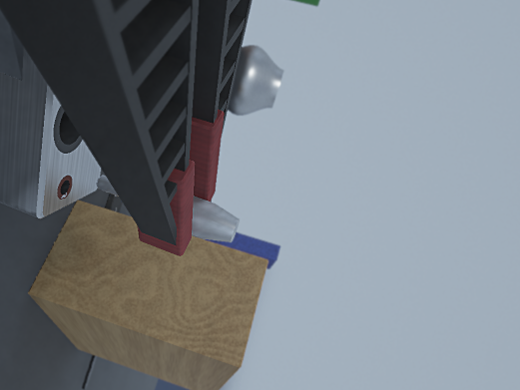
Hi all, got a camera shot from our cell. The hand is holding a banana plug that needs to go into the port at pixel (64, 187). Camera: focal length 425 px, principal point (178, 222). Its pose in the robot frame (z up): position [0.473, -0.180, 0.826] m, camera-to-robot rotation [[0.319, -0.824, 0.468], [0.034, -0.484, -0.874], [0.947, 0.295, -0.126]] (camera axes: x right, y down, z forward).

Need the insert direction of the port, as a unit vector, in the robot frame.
[0.10, -0.07, -0.99]
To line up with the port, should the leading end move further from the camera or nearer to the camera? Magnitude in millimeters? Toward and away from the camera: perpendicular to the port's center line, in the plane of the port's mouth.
further, 10.2 mm
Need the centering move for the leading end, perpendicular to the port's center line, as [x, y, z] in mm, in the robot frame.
[0.3, -11.3, 0.9]
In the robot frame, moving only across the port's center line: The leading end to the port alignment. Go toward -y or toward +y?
-y
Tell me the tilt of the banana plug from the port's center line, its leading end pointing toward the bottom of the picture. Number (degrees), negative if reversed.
0
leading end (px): (99, 181)
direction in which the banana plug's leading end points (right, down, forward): [-0.91, -0.34, 0.23]
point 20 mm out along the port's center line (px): (123, 209)
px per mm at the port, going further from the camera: 1.7
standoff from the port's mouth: 14.6 mm
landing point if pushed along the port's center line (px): (53, 164)
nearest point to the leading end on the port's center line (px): (107, 203)
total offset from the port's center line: 11.3 mm
